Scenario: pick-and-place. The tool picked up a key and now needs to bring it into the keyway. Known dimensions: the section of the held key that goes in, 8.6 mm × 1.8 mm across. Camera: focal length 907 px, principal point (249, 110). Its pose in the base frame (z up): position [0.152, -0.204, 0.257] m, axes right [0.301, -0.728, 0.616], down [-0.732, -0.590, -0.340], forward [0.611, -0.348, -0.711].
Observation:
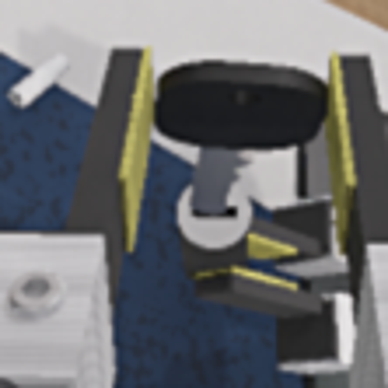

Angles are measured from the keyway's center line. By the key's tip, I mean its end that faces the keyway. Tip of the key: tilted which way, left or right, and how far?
6° to the left
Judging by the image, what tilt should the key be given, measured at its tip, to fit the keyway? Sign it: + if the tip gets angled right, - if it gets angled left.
6°
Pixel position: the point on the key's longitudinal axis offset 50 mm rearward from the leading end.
(243, 95)
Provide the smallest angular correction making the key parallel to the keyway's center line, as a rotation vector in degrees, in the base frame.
[-6, -1, -1]
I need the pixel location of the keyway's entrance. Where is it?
(214, 212)
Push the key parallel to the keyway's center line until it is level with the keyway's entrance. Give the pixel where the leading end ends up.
(212, 232)
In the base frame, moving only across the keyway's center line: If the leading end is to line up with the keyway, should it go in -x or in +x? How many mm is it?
+x, 4 mm
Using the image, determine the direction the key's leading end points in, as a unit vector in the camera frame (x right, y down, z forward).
[-0.12, 0.40, 0.91]
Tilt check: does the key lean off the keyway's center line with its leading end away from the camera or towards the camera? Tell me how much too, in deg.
away, 2°
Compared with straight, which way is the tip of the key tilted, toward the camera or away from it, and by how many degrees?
Away from the camera, 2°
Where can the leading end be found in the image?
(211, 209)
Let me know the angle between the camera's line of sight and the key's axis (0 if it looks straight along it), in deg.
18°
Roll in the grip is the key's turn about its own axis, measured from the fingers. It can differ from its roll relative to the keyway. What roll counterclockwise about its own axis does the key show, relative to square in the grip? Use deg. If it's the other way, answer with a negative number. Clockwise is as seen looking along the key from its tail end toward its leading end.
0
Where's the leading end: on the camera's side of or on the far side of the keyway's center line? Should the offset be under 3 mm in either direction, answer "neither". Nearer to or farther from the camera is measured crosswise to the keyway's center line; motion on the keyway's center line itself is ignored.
camera's side
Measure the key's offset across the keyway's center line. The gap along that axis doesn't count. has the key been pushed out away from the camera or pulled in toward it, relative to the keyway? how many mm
pulled in toward the camera, 4 mm
